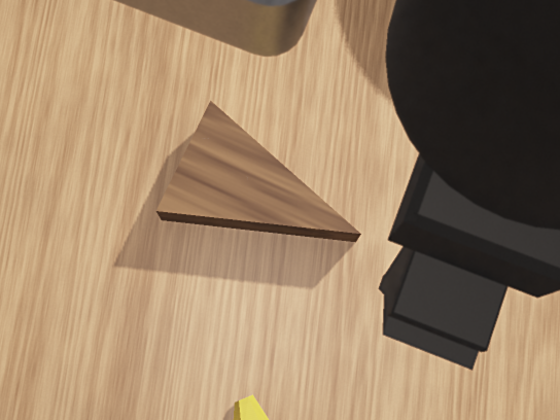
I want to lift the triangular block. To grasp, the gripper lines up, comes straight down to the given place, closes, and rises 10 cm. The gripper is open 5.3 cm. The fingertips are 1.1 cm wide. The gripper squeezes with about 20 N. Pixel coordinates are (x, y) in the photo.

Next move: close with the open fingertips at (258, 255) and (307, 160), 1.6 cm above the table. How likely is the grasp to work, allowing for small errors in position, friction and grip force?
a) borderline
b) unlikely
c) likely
c
